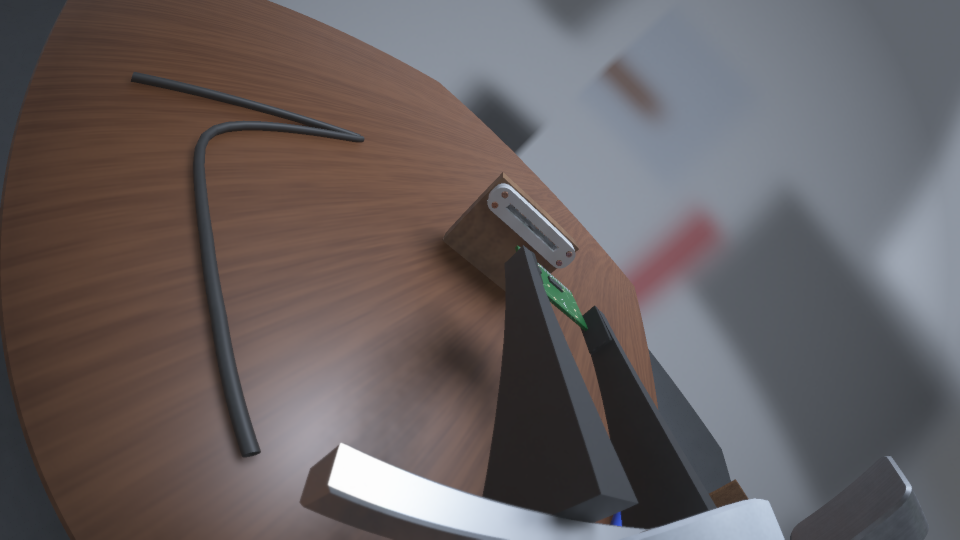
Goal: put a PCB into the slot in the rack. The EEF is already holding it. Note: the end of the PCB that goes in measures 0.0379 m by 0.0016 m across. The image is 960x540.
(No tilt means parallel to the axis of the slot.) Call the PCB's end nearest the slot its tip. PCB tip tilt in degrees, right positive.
-4

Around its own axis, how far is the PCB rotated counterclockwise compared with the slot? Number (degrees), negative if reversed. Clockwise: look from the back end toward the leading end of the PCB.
1

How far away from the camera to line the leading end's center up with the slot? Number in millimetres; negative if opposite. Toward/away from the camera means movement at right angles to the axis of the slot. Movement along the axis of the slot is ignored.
-5.9

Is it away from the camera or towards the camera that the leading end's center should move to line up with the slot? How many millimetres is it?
Towards, 5.9 mm

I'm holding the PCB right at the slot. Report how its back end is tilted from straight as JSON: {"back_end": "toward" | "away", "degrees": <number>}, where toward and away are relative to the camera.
{"back_end": "toward", "degrees": 3}

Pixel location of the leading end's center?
[544, 270]

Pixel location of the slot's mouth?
[532, 228]

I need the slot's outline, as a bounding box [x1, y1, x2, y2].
[506, 204, 557, 251]

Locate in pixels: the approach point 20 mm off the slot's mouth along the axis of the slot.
[535, 242]

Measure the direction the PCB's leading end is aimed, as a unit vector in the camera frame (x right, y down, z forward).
[0.01, -0.42, 0.91]

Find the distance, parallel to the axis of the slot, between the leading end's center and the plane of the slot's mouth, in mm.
40.3 mm

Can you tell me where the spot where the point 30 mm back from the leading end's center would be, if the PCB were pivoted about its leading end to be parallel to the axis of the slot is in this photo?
[551, 306]

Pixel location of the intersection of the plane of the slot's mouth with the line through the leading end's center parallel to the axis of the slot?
[537, 236]

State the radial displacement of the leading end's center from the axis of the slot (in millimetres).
6.2 mm
